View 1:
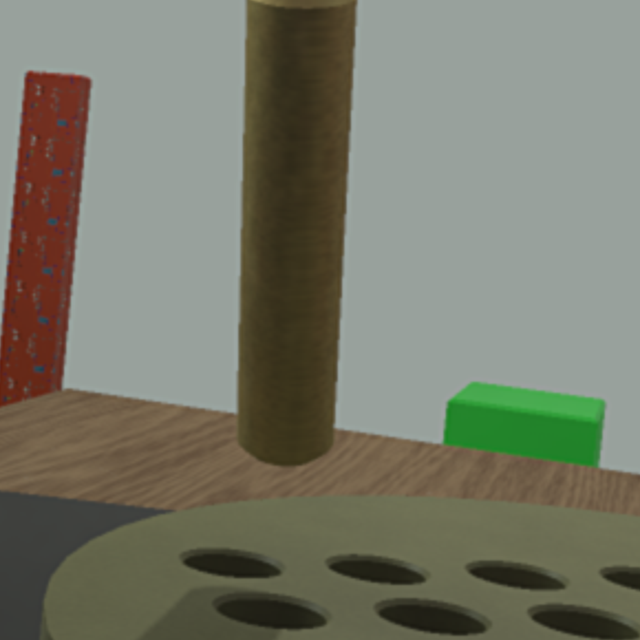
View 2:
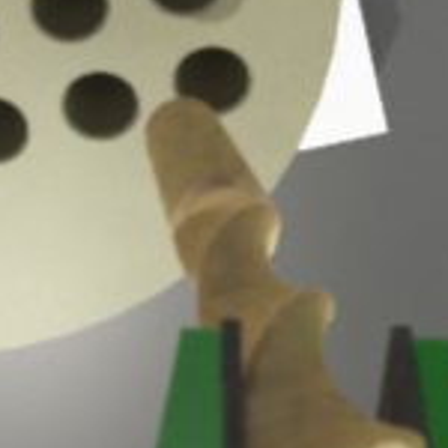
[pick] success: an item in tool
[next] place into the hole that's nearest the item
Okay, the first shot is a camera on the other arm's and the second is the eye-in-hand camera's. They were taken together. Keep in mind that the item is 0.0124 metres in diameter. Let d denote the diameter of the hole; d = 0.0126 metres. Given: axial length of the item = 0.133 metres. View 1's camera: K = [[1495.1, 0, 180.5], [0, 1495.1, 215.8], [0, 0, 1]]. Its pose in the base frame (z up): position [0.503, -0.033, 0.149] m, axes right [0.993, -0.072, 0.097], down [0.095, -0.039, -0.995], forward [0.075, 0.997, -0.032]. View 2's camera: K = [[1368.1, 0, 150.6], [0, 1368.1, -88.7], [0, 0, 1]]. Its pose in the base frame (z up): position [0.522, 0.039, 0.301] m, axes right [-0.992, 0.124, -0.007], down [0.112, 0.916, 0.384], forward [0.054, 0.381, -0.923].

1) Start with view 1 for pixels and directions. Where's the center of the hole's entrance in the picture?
(232,562)
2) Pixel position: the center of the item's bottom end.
(284,445)
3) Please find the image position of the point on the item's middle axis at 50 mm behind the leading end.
(299,67)
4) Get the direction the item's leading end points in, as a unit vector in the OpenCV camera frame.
[-0.01, 0.92, 0.39]
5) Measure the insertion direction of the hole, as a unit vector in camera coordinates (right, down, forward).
[-0.10, 0.99, 0.03]
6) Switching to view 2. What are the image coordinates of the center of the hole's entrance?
(212,81)
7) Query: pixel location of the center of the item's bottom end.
(182,134)
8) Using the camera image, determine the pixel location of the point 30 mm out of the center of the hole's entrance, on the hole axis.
(219,182)
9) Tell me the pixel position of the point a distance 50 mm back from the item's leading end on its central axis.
(217,210)
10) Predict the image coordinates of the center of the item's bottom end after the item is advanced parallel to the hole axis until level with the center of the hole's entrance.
(181,85)
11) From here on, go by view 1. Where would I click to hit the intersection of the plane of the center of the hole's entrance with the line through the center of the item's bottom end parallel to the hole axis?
(272,565)
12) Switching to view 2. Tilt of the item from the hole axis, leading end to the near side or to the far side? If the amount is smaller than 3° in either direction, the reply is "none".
far side
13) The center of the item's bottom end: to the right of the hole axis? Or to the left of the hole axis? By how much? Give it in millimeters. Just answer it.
left, 5.2 mm
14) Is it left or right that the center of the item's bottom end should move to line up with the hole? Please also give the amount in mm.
right, 5.2 mm
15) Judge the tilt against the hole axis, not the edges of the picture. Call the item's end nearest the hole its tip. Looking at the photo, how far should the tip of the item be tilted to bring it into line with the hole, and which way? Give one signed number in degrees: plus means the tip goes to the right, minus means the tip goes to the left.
5°
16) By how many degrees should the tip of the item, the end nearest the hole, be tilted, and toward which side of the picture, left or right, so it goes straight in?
5° to the right
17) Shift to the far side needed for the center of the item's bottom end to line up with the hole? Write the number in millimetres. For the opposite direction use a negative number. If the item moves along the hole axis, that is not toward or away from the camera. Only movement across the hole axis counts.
-0.6
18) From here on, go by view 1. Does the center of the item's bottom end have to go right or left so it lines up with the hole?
left
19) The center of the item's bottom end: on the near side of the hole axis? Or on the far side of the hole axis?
far side
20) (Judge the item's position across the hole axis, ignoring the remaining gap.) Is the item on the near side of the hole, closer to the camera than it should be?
No
